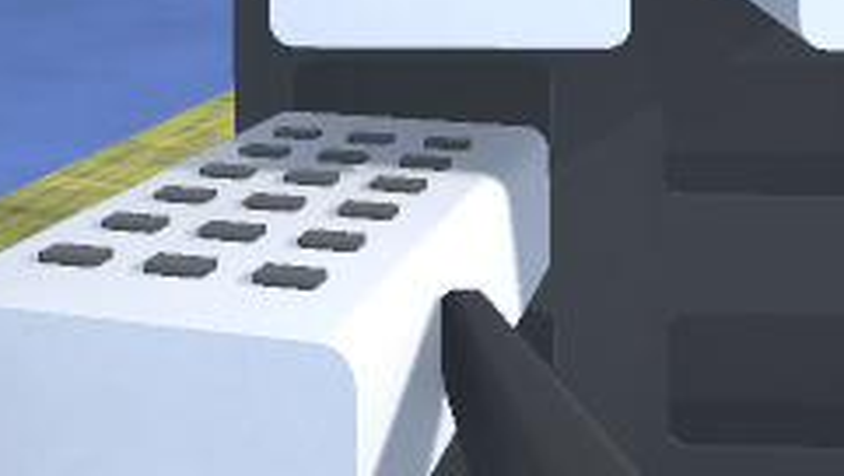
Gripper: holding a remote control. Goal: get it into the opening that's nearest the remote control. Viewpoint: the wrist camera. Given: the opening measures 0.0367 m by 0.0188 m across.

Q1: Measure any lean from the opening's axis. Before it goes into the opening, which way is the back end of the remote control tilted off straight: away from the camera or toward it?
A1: The back end is tilted 8° toward the camera.
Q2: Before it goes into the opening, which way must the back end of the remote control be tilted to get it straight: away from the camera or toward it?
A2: The back end must be tilted 8° away from the camera.
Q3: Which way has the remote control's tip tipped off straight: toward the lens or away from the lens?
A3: Away from the lens, by 8°.
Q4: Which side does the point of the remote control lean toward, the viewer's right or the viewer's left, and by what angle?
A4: The viewer's right, 14°
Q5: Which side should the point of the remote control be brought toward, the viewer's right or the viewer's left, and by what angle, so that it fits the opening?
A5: The viewer's left, 14°
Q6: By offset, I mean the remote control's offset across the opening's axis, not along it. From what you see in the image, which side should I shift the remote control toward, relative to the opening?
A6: The right
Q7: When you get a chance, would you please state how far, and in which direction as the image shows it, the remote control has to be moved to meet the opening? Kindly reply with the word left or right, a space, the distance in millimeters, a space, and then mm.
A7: right 3.4 mm
